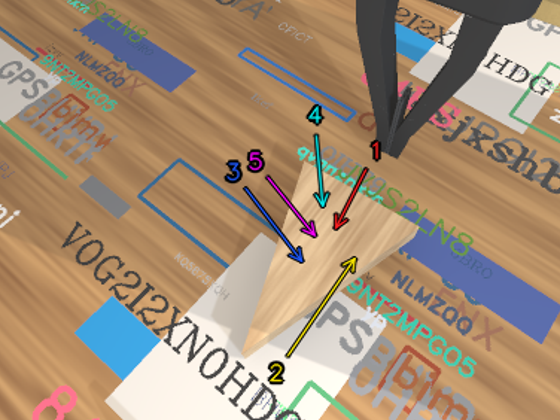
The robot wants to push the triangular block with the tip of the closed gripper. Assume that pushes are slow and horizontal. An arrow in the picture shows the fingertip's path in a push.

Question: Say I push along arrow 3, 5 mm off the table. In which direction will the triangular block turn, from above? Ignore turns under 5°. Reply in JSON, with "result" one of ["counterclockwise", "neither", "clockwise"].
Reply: {"result": "counterclockwise"}

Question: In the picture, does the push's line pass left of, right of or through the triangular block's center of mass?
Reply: Left of it

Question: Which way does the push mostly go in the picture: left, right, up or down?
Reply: down

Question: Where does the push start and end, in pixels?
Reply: From (245, 188) to (301, 261)
